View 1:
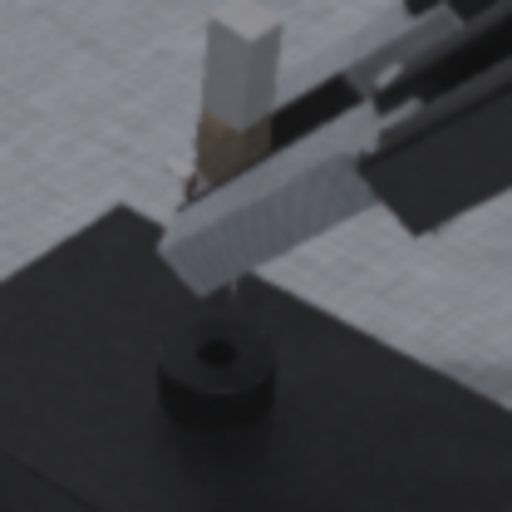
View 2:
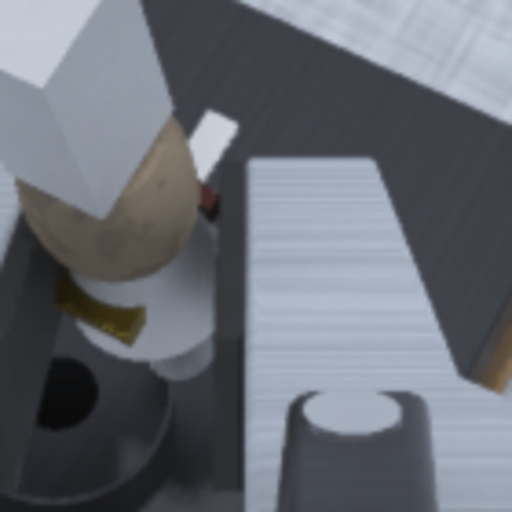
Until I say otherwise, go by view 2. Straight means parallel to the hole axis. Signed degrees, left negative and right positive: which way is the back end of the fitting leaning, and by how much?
-7.3°
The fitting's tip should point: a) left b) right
a
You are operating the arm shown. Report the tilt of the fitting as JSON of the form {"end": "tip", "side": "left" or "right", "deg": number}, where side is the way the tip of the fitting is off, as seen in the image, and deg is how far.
{"end": "tip", "side": "right", "deg": 7.3}
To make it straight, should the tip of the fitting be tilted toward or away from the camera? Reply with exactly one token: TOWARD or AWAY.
TOWARD
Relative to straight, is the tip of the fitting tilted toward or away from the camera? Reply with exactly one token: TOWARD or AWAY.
AWAY
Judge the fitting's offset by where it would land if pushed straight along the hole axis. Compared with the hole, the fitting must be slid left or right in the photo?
Left
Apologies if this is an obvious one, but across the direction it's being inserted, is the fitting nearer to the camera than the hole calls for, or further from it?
further
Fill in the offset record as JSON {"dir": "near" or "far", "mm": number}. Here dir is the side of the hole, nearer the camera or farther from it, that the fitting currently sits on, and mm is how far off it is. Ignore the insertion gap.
{"dir": "far", "mm": 1}
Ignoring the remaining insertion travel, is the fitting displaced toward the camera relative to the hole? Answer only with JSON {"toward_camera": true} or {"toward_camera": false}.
{"toward_camera": false}
